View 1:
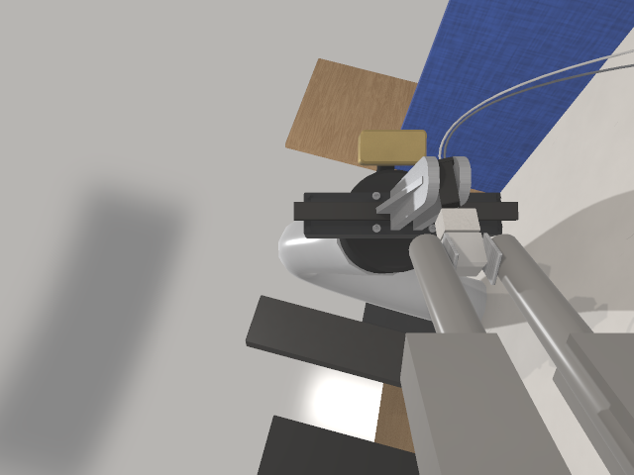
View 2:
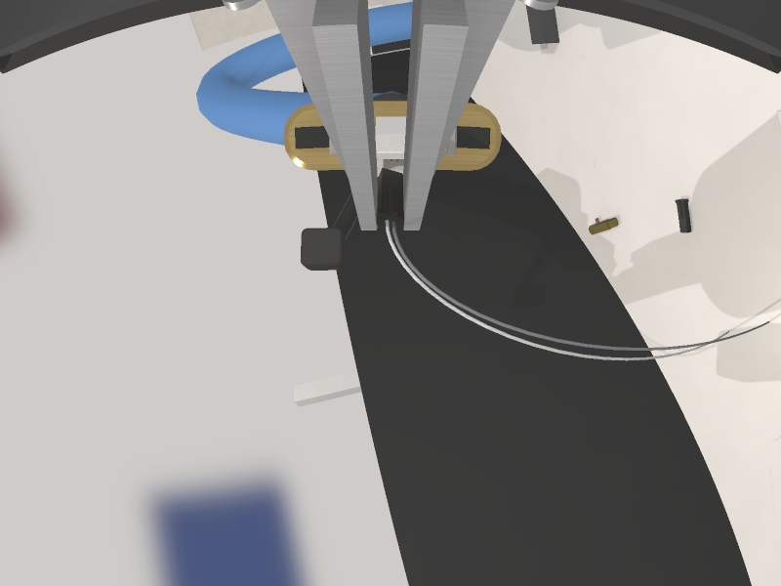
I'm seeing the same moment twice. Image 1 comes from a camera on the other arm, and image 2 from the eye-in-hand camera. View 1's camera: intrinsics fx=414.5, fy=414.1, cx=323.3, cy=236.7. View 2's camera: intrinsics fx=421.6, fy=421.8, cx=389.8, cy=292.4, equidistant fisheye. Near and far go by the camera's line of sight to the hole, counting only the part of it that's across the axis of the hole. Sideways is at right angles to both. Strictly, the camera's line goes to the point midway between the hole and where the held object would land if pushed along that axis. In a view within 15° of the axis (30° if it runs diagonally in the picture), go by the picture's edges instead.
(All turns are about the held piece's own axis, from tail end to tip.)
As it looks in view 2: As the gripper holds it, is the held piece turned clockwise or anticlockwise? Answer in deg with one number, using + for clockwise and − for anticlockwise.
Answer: +19
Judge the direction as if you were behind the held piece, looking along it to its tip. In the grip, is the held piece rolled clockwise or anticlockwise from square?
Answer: clockwise
